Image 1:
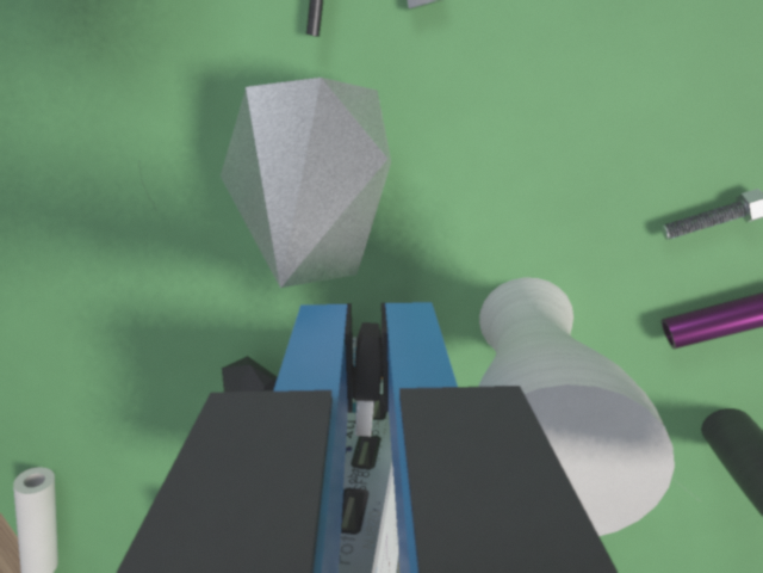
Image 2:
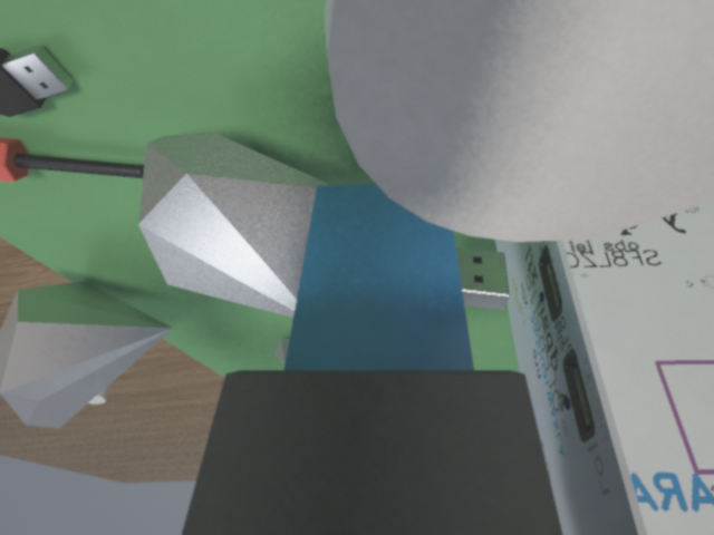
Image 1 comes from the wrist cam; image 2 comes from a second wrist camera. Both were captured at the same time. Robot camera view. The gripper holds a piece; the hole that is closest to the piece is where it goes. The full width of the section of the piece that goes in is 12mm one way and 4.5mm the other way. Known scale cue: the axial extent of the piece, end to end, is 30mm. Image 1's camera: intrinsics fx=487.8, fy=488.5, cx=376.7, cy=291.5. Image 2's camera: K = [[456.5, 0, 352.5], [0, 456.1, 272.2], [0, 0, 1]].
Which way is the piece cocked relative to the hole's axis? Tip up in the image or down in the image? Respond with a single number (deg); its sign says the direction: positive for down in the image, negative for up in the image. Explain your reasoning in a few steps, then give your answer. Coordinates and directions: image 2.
Tip at (504, 280)
10 mm back along its center line: (454, 274)
If it were straight, that would be at (454, 281)
The difference has a component of 6.9 px up in the image
At about 4.92 px/mm, that's 6.9 / 4.92 = 1.4 mm
Its tail end leans asin(1.4 / 10) = 8° that way, so its tip points down in the image
=> +8

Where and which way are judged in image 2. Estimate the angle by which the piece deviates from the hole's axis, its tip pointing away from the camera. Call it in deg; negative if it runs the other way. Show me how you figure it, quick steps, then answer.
If it were straight, the piece would be seen about 77° from end-on
It's seen about 77° from end-on
Its tail end leans 77 - 77 = 0°
=> 0

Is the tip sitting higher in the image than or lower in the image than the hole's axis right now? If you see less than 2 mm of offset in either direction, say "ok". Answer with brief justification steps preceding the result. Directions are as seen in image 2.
Tip at (504, 280), hole at (549, 282)
Gap along the axis ≈ 8.2 mm
Pushed straight in, it lands at (546, 279)
Its miss has a component of 3.9 px up in the image
Scale that way ≈ 5.06 px/mm
Offset = 3.9 / 5.06 = 0.8 mm
=> ok

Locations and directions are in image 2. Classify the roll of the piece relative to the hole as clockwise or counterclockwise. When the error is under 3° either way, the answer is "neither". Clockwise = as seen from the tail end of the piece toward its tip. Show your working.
Across its tip, its midline runs from (502, 259) to (507, 303)
Matched to the hole, that would run from (503, 256) to (505, 306)
So it's rolled about 10° counterclockwise
=> counterclockwise

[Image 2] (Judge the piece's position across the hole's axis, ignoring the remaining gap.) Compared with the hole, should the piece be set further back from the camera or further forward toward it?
Further forward

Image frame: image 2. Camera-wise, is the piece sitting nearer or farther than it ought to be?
farther
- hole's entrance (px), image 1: (366, 450)
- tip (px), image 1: (363, 424)
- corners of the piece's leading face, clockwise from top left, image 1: (356, 413), (370, 414), (371, 436), (355, 436)
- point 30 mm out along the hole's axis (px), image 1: (363, 363)
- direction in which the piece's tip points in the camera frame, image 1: [-0.08, 0.96, 0.28]
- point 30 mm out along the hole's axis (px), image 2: (395, 287)
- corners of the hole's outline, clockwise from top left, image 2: (546, 249), (560, 304), (553, 317), (540, 264)
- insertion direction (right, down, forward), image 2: [1.00, -0.03, -0.09]
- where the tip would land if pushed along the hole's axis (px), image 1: (363, 447)
